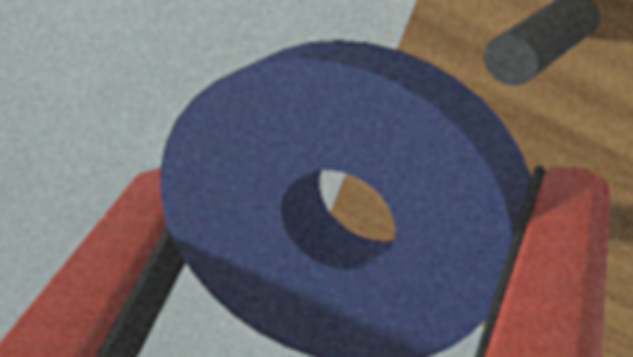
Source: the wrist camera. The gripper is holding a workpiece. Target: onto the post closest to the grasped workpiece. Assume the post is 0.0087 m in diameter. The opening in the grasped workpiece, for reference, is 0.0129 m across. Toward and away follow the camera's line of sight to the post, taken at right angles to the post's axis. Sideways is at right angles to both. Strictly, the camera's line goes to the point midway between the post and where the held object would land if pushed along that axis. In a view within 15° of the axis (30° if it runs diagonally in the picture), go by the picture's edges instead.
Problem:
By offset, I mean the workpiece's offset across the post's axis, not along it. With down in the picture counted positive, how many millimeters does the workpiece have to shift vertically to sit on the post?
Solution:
-3.7 mm

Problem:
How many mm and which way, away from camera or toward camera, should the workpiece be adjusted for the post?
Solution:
0.7 mm away from the camera.
